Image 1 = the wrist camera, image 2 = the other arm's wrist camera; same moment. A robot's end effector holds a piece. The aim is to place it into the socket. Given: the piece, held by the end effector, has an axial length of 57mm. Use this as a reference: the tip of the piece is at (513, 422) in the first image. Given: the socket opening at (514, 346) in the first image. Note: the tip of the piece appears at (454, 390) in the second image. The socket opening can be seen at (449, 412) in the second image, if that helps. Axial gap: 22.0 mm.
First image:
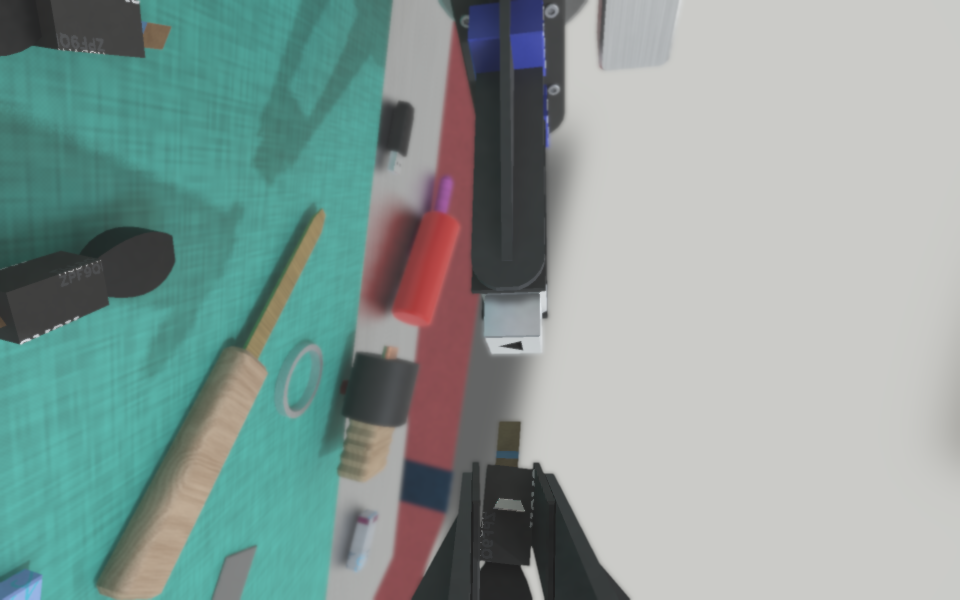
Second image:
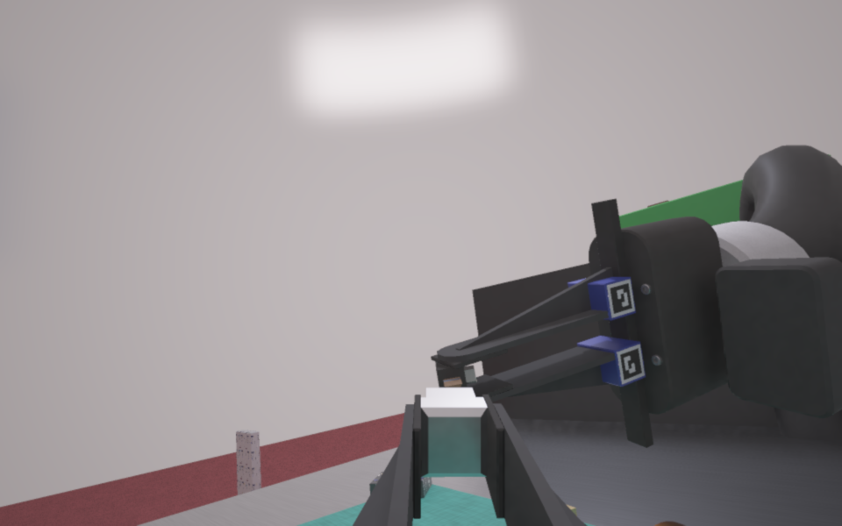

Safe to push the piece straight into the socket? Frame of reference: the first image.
Not yet. Tilt the piece's rear end 4° to the right, pivoting on its tip. Twist it 10° anticlockwise, as seen from its rear end. Move the piece 3.2 mm further from the camera. Then slide it straight in.
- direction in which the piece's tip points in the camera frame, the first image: [0.10, -0.90, 0.42]
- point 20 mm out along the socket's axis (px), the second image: (445, 392)
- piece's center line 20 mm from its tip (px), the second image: (451, 378)
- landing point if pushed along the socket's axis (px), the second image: (459, 411)
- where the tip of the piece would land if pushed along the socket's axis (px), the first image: (513, 342)
